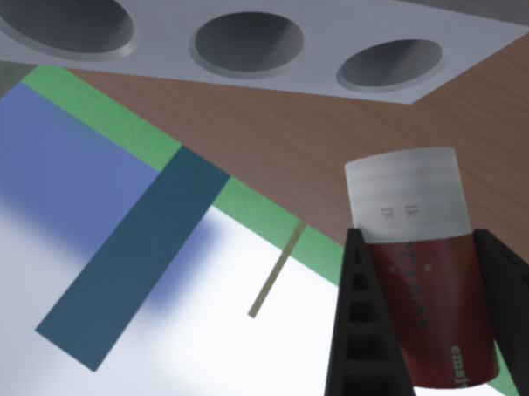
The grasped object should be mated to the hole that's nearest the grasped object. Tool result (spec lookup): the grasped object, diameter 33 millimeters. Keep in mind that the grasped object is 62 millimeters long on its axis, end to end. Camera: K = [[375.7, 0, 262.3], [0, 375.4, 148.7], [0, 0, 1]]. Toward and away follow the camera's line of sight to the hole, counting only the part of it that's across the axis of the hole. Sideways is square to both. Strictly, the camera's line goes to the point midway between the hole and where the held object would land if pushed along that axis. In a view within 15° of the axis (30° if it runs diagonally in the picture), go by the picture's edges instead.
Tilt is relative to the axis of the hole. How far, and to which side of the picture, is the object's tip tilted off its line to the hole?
2° to the left

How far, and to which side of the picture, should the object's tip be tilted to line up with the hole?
2° to the right

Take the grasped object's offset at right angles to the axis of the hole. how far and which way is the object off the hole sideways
2.1 mm left

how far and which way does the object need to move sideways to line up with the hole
2.1 mm right

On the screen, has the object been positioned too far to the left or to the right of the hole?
It has been positioned too far to the left.

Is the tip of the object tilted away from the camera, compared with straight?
No

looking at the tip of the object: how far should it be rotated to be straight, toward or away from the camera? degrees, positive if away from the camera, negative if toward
+7°

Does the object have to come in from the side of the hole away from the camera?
No

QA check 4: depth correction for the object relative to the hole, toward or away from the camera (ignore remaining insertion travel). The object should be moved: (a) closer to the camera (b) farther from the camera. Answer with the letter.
b

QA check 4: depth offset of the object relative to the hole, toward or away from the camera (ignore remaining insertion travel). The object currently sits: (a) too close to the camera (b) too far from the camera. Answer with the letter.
a
